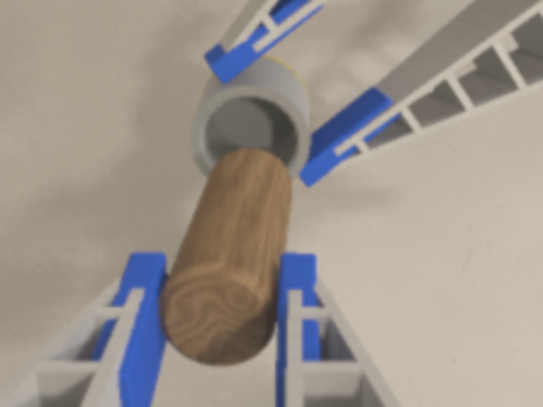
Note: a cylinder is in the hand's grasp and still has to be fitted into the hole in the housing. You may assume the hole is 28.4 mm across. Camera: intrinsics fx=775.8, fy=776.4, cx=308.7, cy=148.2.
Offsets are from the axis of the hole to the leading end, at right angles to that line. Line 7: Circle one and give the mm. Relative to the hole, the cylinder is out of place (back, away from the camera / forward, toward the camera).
Back, away from the camera, 3 mm
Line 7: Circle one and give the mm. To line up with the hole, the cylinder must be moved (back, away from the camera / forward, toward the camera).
Forward, toward the camera, 3 mm
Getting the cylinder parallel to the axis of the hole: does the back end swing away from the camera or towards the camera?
away
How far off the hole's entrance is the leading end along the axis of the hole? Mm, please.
22 mm
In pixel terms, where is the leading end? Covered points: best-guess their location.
(250,185)
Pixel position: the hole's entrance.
(249,142)
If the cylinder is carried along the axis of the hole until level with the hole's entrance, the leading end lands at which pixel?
(255,152)
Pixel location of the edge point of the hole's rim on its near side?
(255,98)
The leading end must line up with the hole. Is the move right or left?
left
